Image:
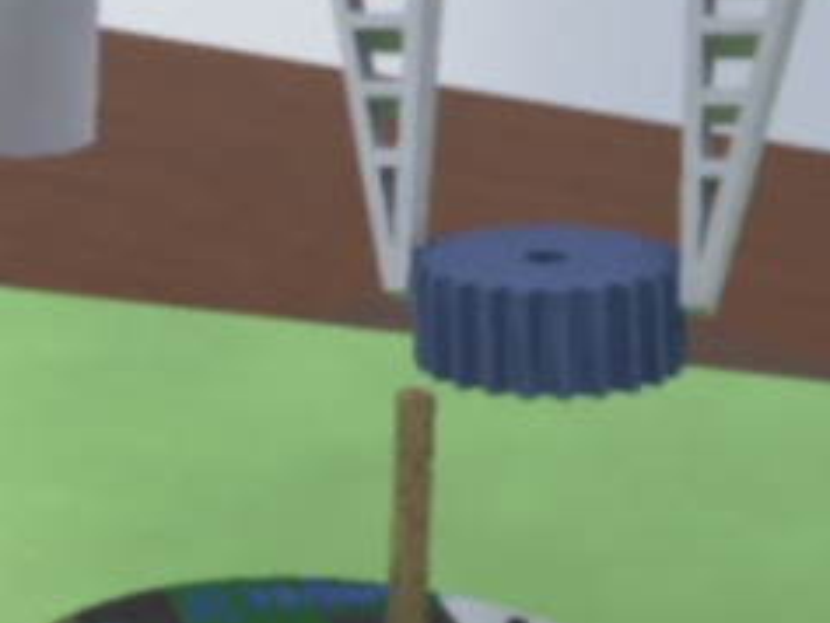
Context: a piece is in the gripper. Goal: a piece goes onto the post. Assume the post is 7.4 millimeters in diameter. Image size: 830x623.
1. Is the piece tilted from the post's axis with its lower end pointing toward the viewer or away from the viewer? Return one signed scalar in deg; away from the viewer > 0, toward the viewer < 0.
-1
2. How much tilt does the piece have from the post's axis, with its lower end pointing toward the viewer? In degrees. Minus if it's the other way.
1
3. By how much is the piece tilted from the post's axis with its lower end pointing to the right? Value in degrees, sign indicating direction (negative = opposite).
4
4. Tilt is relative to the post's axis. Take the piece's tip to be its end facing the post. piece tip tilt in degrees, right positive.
4
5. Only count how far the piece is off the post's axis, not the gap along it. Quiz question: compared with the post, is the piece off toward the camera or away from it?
Away from it
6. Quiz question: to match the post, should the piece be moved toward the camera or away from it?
Toward it
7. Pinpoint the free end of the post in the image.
(416, 392)
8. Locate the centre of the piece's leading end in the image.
(548, 359)
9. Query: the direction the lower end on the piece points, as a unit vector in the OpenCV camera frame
[0.05, 0.99, 0.09]
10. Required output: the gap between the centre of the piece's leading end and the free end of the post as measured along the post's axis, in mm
2.7 mm
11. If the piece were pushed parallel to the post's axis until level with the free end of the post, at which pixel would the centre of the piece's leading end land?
(548, 373)
